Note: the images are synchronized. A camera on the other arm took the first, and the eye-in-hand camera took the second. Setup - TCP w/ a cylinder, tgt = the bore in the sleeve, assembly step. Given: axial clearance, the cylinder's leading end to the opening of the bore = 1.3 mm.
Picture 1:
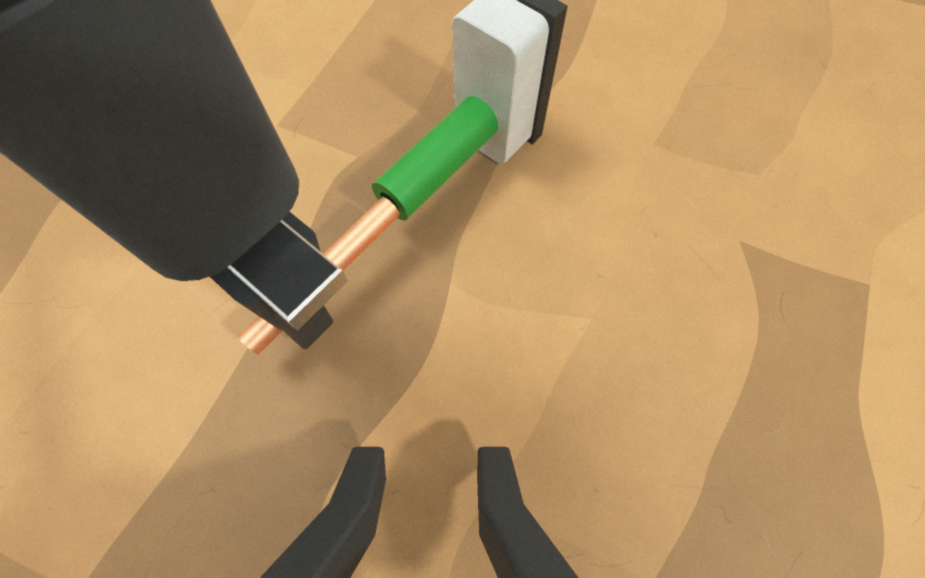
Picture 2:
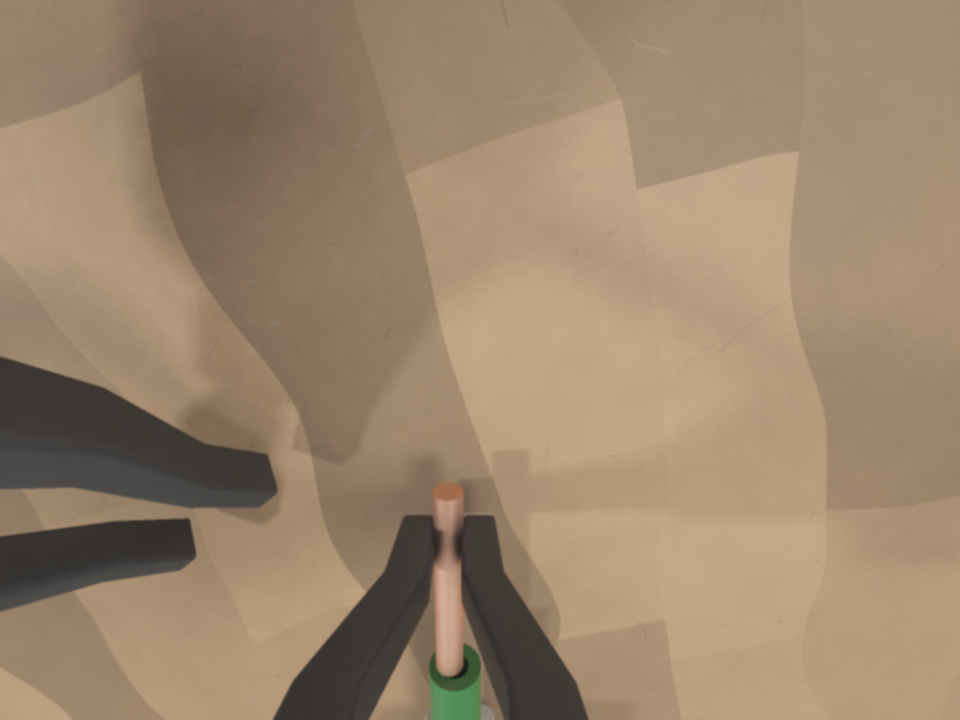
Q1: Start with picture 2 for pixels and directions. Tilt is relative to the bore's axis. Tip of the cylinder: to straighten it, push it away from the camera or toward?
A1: Away

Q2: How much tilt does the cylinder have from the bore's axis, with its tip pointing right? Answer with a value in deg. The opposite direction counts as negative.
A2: -1

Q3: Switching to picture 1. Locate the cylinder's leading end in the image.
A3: [390, 206]

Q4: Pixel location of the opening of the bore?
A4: [389, 202]

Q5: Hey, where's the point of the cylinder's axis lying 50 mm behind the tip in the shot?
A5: [289, 304]

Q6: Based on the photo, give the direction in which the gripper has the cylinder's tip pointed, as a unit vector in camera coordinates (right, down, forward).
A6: [0.65, -0.71, 0.25]

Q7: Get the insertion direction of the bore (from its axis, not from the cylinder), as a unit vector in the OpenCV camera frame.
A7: [0.64, -0.70, 0.30]

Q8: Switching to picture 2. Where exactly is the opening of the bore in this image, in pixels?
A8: [455, 665]

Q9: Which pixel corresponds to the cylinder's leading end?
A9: [449, 663]

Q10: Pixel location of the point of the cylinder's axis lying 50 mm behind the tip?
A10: [448, 544]

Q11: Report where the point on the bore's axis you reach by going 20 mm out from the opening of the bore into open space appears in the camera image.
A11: [453, 623]

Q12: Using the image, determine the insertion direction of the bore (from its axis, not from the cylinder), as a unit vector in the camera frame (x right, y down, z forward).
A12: [0.00, 0.93, 0.38]

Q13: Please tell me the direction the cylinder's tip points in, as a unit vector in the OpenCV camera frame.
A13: [-0.01, 0.94, 0.33]

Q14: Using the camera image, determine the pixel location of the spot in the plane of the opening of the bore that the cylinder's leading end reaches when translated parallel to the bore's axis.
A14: [449, 666]

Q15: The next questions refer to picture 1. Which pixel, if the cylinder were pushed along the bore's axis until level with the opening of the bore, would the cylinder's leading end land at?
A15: [392, 204]
